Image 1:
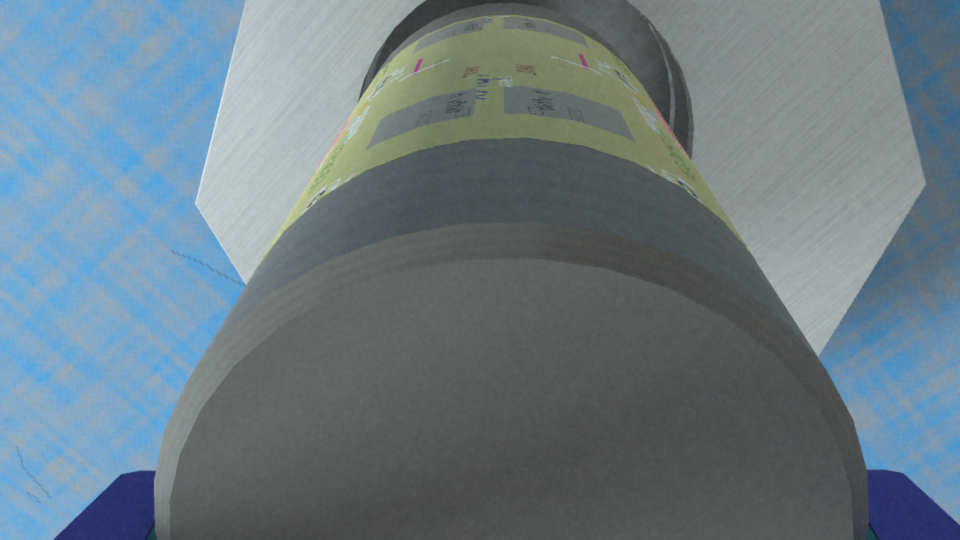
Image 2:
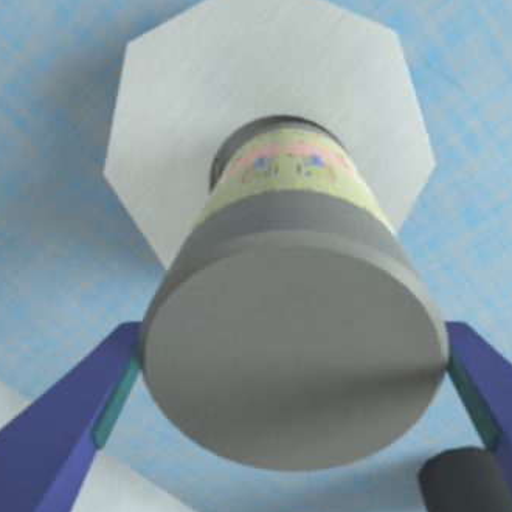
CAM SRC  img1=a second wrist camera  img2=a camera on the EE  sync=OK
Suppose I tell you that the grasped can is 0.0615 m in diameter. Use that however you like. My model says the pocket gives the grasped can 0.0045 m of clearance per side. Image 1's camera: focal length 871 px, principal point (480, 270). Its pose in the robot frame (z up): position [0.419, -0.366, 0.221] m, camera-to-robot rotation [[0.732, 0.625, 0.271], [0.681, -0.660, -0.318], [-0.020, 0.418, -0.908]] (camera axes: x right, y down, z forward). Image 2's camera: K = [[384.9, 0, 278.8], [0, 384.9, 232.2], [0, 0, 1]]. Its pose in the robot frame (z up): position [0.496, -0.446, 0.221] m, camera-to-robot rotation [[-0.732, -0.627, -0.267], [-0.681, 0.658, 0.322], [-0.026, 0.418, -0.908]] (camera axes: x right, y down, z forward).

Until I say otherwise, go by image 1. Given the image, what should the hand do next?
Shift the grasped can 4 mm right. Then slide it straight in.
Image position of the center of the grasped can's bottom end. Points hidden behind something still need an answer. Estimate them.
(504, 154)
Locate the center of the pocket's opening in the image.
(523, 146)
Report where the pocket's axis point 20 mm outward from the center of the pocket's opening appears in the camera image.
(525, 177)
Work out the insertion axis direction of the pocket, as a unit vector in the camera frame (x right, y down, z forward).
[0.02, -0.42, 0.91]
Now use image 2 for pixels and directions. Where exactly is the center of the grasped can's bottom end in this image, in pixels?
(290, 188)
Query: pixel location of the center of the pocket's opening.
(281, 191)
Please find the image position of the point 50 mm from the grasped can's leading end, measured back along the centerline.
(290, 231)
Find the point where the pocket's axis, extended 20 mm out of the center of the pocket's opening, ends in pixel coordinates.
(280, 205)
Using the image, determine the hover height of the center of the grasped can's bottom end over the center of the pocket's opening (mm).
0 mm
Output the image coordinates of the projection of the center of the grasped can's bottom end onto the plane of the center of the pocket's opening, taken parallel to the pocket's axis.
(290, 188)
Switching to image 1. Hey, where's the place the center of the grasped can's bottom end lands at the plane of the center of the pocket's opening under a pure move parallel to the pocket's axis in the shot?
(504, 153)
